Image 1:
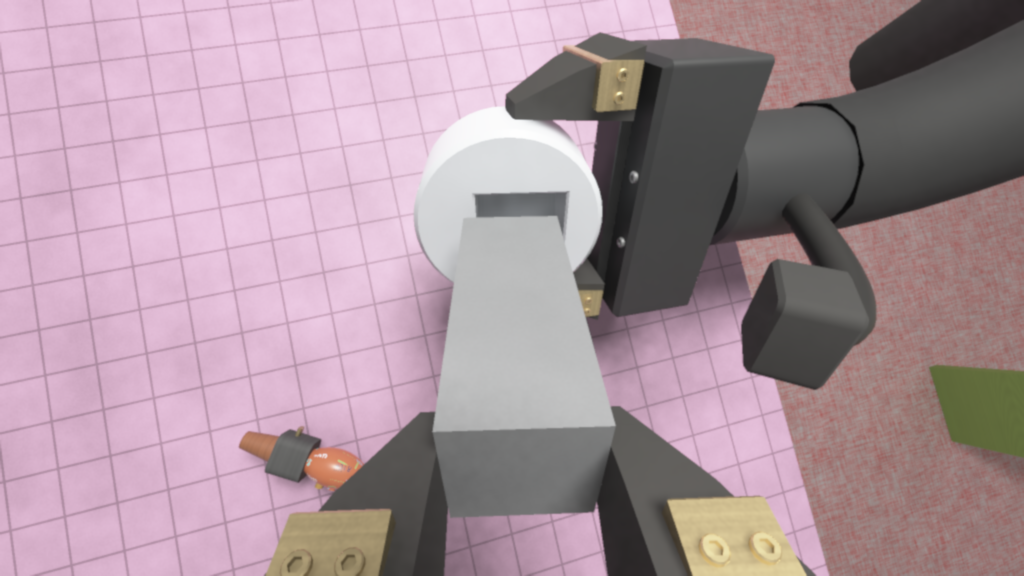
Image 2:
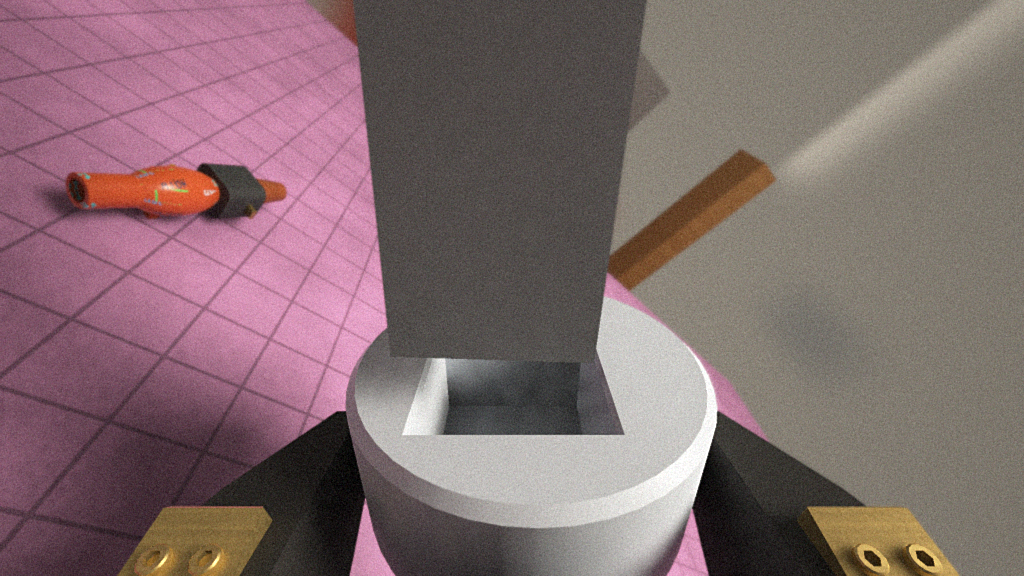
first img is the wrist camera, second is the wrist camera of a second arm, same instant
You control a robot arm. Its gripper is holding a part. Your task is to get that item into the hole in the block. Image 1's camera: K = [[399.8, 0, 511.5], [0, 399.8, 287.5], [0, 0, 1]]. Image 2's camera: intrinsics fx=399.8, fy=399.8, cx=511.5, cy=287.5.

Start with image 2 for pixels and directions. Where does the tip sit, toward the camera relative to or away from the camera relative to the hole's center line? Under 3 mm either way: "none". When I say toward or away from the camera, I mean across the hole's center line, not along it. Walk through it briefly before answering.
Image 2: tip at (496, 312), hole at (513, 367)
Image 1: tip at (510, 256), hole at (520, 234)
Let g be the gap along the axis, d the offset away from image 2's camera, and s the offset to the right in image 2
s ≈ -3.8 mm
In image 2 it looks 12.3 mm out along the axis: 0.8 g + 0.6 d + 0.02 s = 12.3
In image 1 it looks -5.6 mm across the axis (right is positive): -0.99 d + 0.11 s = -5.6
Solving: g = 11.5 mm, d = 5.2 mm
Final answer: away
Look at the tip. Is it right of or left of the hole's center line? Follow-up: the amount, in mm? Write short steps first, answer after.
Tip at (496, 312), hole at (513, 367)
Gap along the axis ≈ 11.5 mm
Pushed straight in, it lands at (497, 354)
Its miss has a component of 16.1 px left
Scale that way ≈ 4.24 px/mm
Offset = 16.1 / 4.24 = 3.8 mm
Final answer: left, 3.8 mm
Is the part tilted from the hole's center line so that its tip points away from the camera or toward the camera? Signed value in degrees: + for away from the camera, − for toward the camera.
-1
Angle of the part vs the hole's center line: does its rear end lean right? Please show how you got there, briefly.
Tip at (496, 312)
50 mm back along its center line: (502, 63)
If it were straight, that would be at (491, 62)
The difference has a component of 10.6 px right
At about 5.67 px/mm, that's 10.6 / 5.67 = 1.9 mm
Its rear end leans asin(1.9 / 50) = 2° that way, so its tip points left
Final answer: yes
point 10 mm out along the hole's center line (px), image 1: (522, 246)
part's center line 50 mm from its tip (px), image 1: (515, 336)
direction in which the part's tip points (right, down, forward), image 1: [-0.03, -0.59, 0.81]
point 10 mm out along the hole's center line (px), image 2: (513, 329)
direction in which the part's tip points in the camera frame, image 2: [-0.04, 0.91, 0.41]
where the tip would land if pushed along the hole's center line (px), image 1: (509, 242)
